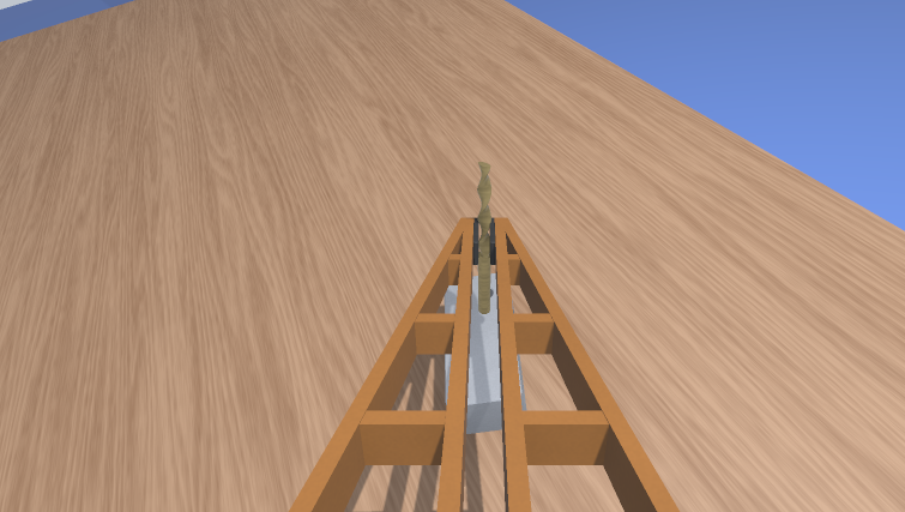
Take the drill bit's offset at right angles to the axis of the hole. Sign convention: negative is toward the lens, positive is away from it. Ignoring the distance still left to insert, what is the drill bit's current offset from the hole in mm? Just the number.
-15.0
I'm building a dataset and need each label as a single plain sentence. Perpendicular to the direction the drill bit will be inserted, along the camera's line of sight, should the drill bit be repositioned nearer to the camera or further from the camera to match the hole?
It should be repositioned further from the camera.
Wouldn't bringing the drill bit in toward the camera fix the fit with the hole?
No
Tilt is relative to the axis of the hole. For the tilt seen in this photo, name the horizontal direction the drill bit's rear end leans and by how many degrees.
Right, 10°
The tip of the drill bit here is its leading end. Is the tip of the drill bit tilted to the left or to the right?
The tip is tilted to the left.
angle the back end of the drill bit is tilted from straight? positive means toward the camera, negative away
-4°
